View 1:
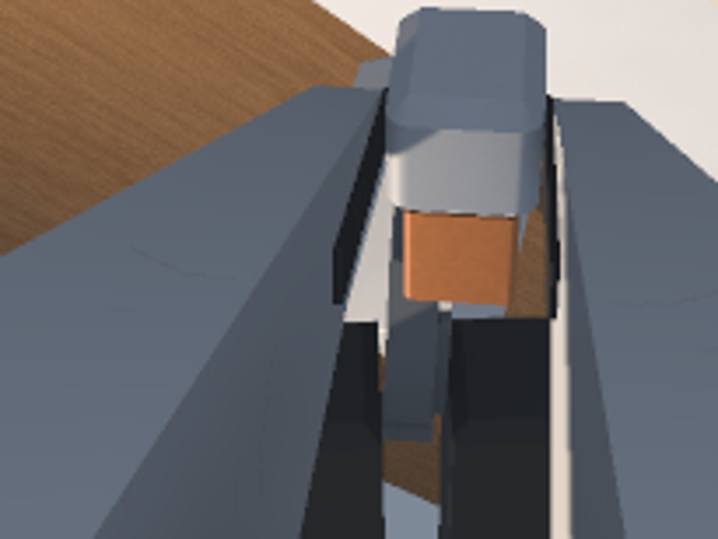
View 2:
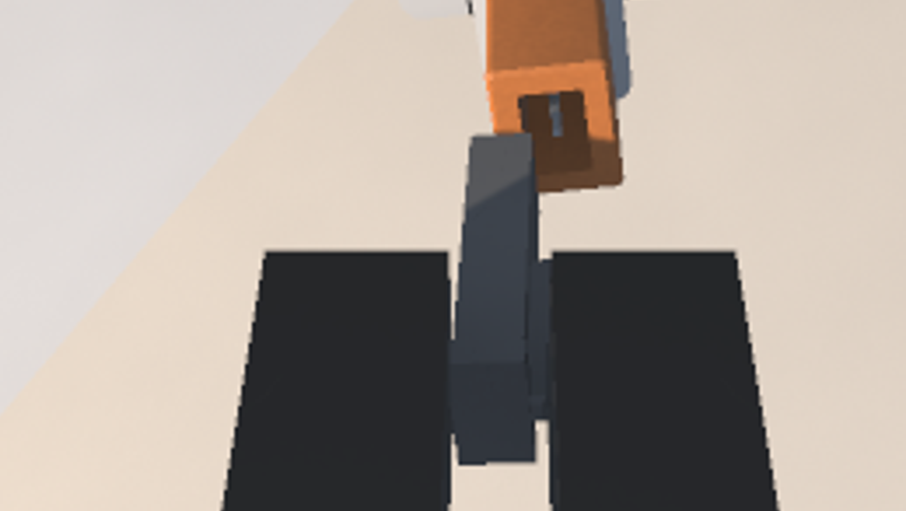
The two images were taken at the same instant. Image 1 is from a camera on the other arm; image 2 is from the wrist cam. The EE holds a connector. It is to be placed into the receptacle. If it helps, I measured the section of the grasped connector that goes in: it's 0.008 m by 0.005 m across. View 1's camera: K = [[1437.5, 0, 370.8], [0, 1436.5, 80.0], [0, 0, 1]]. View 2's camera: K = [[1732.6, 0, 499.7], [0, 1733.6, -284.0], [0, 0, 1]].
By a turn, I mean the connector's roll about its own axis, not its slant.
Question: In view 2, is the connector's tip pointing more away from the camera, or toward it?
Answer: Away
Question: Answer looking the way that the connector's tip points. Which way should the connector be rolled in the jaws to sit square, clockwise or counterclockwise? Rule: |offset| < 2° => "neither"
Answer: Clockwise
